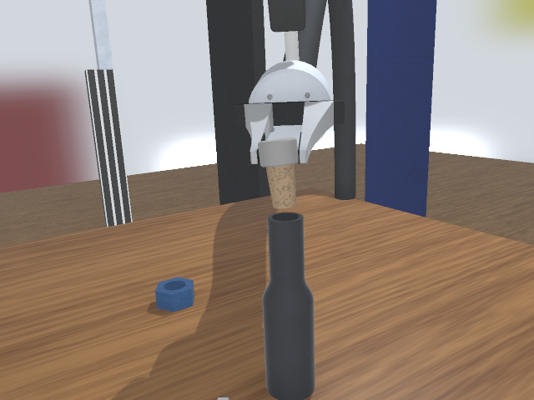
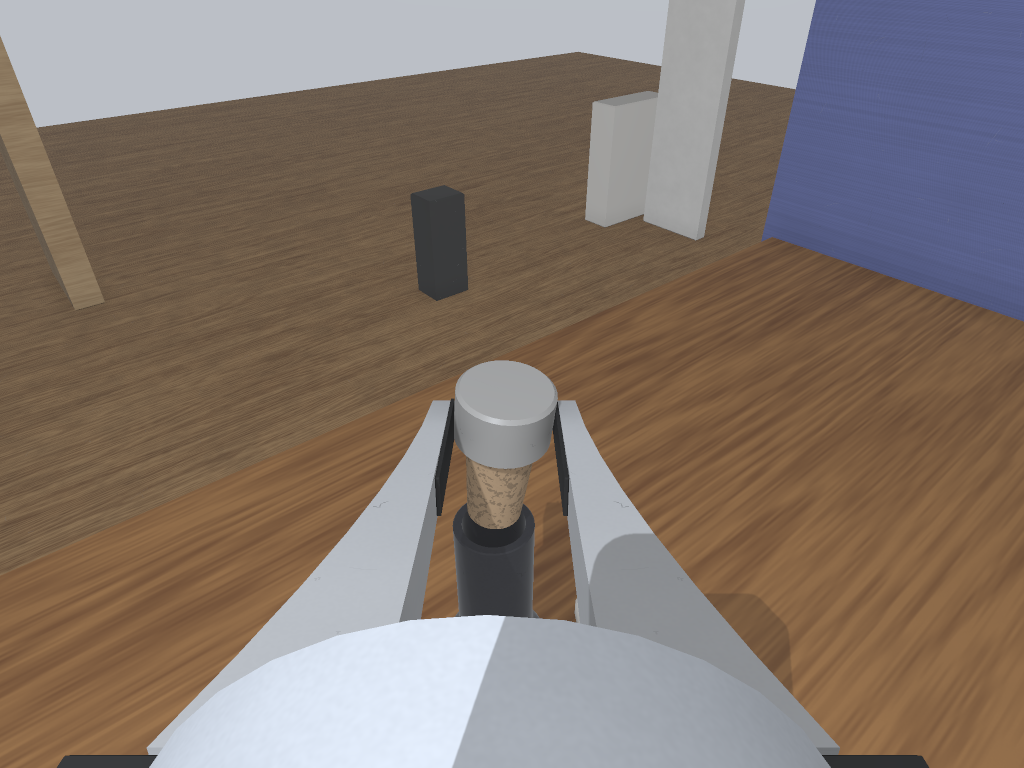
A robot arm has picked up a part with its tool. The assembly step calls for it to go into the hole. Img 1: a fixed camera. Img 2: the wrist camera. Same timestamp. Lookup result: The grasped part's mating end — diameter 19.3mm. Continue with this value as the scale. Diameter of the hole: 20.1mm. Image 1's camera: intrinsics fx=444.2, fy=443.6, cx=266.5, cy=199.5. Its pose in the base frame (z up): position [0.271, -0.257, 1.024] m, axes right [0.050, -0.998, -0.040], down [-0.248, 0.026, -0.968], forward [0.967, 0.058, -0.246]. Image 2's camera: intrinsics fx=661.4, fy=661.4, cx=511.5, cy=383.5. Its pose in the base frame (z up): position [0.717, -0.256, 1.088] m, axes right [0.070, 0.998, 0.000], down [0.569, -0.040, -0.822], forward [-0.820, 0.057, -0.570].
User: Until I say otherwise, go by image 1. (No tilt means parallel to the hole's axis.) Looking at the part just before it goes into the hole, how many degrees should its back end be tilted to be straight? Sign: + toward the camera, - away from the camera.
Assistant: +4°

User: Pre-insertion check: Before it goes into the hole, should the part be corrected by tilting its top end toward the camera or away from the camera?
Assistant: Its top end should be tilted 4° toward the camera.

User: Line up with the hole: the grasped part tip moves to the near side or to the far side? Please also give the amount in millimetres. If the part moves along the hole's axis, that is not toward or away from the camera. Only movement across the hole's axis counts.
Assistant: 1.1 mm to the near side

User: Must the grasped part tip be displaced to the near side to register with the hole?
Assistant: yes
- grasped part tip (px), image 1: [284, 206]
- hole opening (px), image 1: [285, 216]
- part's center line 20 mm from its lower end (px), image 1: [281, 178]
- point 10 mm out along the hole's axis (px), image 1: [284, 203]
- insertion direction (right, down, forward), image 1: [0.04, 0.97, 0.25]
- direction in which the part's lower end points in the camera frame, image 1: [0.12, 0.98, 0.18]
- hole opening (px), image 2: [493, 522]
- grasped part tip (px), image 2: [494, 507]
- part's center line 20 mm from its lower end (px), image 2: [499, 461]
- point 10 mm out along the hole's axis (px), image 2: [493, 499]
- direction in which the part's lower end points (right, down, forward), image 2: [-0.09, 0.78, 0.61]
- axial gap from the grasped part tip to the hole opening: 7.6 mm
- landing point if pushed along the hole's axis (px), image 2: [494, 525]
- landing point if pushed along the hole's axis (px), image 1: [285, 216]
